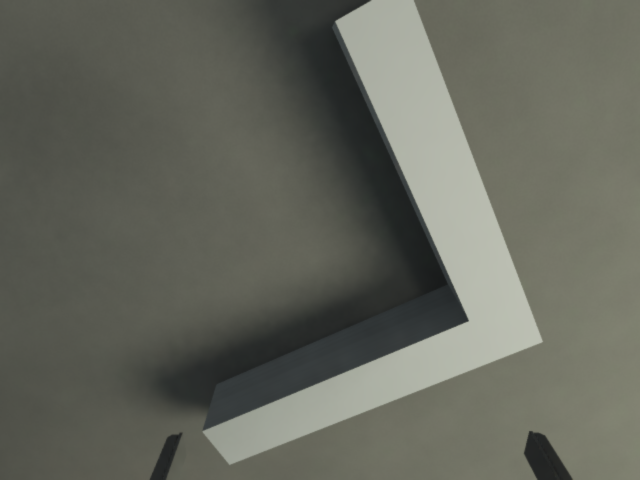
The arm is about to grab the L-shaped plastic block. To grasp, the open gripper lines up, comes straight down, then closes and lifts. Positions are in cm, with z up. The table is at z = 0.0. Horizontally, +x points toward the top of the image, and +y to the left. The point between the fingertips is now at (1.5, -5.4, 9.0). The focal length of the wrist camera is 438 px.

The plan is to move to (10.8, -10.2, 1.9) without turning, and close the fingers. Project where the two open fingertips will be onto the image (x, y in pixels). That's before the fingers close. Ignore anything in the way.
(361, 52) and (631, 52)

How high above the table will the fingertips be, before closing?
1.9 cm

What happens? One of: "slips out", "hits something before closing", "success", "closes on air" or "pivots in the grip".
hits something before closing

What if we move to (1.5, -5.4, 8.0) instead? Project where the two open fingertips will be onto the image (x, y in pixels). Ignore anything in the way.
(194, 413) and (510, 412)

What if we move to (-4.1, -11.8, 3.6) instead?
(388, 437) and (596, 436)
